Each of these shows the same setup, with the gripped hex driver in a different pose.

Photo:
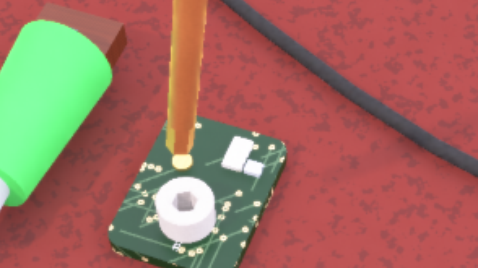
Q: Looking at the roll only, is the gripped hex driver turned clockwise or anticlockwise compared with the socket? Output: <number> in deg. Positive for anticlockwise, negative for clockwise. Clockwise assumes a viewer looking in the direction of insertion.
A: -3.6

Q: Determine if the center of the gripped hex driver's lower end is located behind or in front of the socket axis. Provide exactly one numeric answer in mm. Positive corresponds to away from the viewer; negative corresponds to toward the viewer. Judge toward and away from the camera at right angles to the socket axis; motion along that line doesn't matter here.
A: -5.8

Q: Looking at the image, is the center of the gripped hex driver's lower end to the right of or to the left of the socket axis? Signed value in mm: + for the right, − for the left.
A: 0.7

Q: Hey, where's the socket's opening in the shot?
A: (184, 199)

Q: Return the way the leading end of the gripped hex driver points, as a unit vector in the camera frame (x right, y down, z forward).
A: [-0.13, 0.36, 0.93]

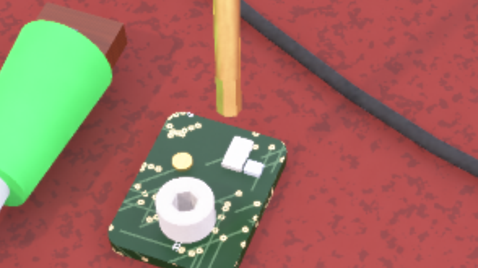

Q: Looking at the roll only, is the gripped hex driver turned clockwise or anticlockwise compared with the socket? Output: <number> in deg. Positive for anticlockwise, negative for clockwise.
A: -1.8

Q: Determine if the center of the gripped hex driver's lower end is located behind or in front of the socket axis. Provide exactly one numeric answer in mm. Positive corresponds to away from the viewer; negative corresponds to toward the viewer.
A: 15.9

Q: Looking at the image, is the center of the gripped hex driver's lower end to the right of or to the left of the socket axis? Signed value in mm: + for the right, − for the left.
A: 13.7

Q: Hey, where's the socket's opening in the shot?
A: (184, 199)

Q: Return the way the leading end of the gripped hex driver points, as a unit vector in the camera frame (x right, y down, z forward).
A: [-0.01, 0.72, 0.70]
